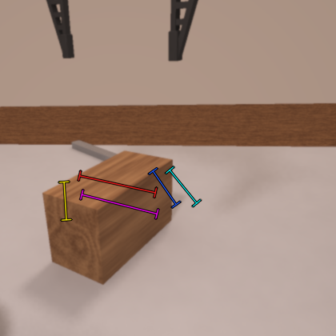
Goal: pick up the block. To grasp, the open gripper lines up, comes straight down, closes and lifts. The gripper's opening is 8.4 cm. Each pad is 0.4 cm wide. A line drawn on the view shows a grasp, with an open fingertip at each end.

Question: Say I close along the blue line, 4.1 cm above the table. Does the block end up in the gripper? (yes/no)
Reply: no
